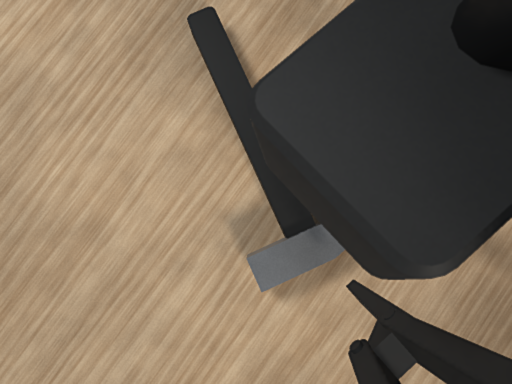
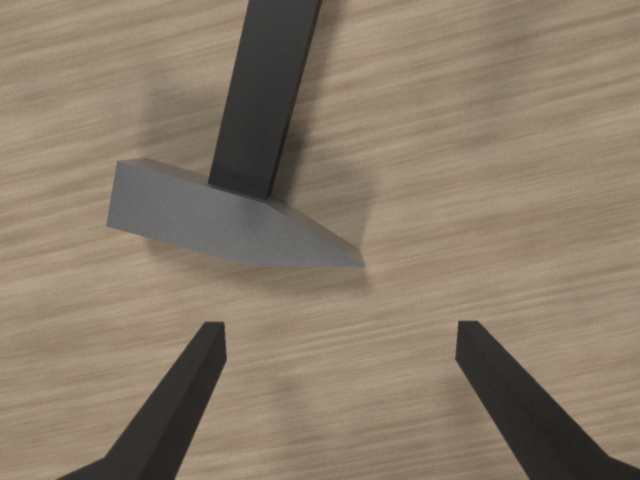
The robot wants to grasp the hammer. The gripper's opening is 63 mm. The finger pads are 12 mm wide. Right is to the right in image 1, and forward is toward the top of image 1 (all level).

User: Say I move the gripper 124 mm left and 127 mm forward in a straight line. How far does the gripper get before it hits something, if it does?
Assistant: All the way
